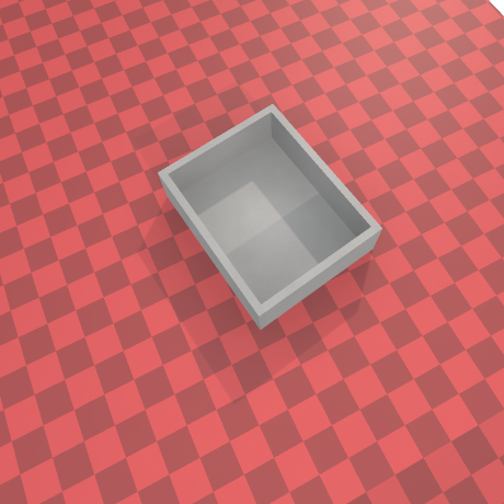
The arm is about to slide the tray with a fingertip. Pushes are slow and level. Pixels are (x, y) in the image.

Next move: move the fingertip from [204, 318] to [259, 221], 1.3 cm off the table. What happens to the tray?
It slides along with almost no turn.
